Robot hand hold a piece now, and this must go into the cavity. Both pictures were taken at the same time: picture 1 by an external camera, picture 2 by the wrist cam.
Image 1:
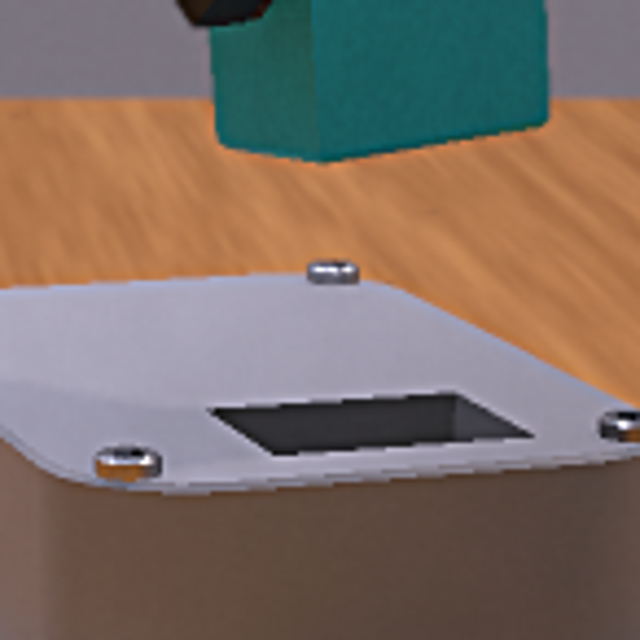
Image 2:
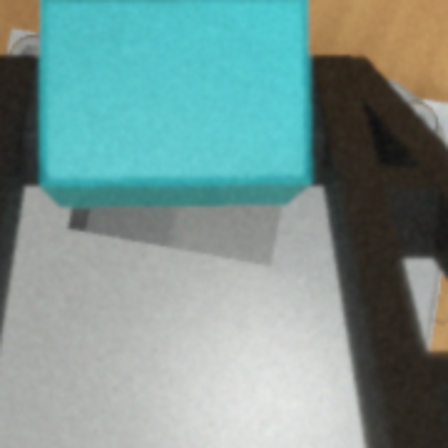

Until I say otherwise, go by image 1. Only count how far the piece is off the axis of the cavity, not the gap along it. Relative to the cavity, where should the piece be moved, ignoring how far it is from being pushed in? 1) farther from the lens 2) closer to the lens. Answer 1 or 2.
1
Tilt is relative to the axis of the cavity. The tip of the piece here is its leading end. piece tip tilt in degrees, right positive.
5
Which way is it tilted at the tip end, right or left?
right
